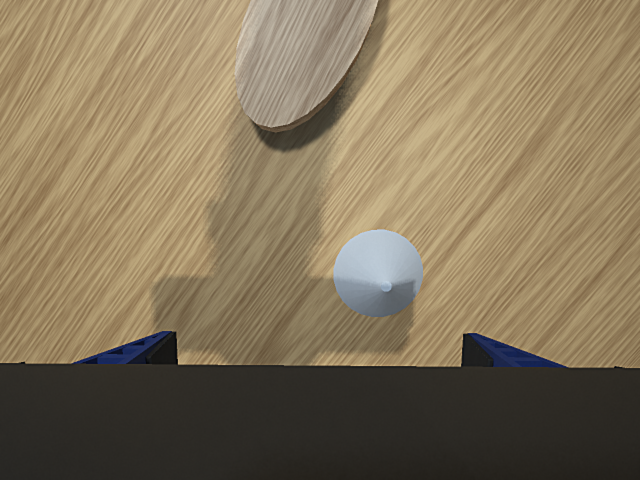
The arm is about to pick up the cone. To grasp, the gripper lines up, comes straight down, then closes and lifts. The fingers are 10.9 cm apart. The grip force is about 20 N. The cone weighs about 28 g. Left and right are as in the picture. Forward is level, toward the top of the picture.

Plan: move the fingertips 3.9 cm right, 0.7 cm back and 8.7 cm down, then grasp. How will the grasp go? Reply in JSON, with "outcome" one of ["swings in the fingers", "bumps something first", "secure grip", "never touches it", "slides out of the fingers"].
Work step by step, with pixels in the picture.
Open fingertips: (294, 299) and (472, 300)
Their height above the table: 1.8 cm
Way in: clear.
The fingers overlap it by 1.0 cm from their tips.
They meet a corner or a slope.
That's too steep for friction to hold.
Answer: {"outcome": "slides out of the fingers"}

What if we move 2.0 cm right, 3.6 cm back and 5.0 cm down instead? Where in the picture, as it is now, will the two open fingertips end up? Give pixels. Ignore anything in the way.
(255, 372) and (461, 374)

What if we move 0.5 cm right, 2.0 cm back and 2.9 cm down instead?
(213, 361) and (446, 363)
